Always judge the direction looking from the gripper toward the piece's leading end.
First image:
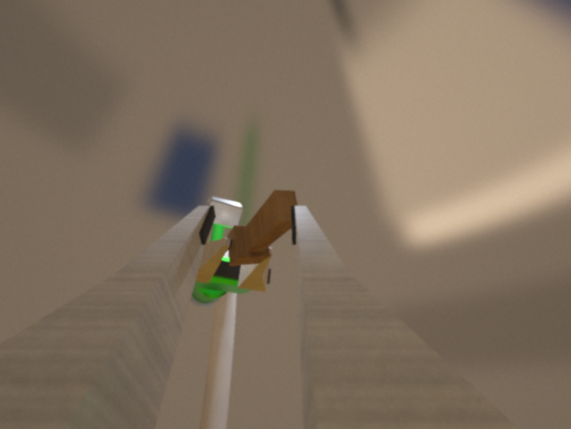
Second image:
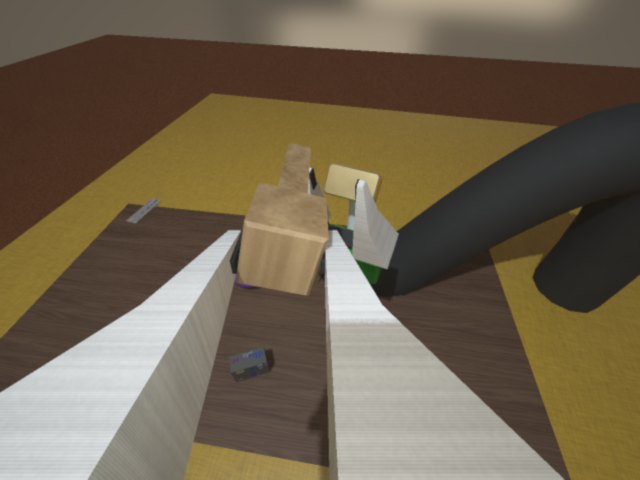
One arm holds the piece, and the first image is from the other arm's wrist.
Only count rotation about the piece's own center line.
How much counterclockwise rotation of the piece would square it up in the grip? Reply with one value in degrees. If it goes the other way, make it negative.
15
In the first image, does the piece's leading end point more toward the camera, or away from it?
toward
